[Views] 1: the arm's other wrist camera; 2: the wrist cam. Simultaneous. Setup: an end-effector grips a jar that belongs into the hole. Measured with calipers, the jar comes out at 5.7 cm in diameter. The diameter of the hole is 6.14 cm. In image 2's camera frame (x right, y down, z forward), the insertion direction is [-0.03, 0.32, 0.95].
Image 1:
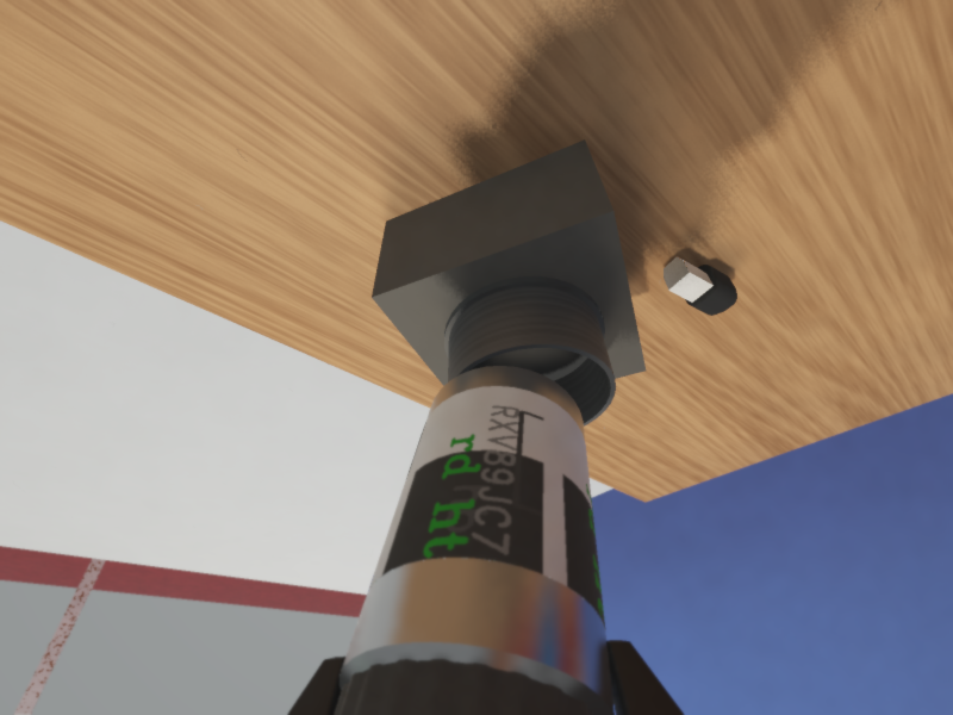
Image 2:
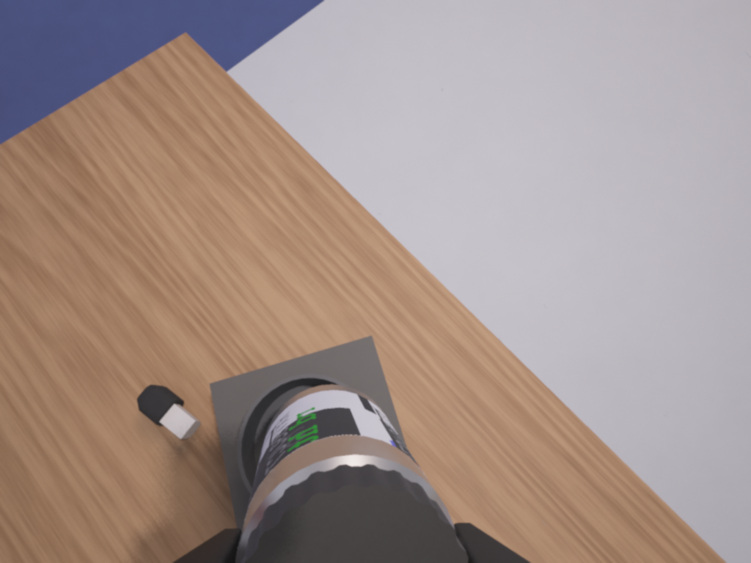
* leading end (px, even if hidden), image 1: (504, 426)
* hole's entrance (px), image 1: (530, 399)
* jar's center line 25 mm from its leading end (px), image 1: (499, 477)
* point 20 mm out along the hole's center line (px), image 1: (536, 445)
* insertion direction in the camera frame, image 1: [-0.02, -0.77, 0.64]
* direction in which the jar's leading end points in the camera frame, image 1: [0.13, -0.54, 0.83]
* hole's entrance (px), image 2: (307, 444)
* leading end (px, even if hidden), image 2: (329, 448)
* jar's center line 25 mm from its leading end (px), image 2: (333, 470)
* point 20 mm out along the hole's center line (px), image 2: (302, 444)
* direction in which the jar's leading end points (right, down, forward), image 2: [-0.16, 0.02, 0.99]
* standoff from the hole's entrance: 11.9 mm
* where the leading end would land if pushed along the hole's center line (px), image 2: (330, 447)
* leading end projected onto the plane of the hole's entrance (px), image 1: (502, 399)
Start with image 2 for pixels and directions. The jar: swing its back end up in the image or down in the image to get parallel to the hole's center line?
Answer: up
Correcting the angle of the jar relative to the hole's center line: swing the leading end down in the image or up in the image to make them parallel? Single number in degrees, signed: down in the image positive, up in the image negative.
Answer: 18
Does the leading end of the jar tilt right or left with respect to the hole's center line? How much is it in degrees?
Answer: 7 degrees left
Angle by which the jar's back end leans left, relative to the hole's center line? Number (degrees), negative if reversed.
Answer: -7
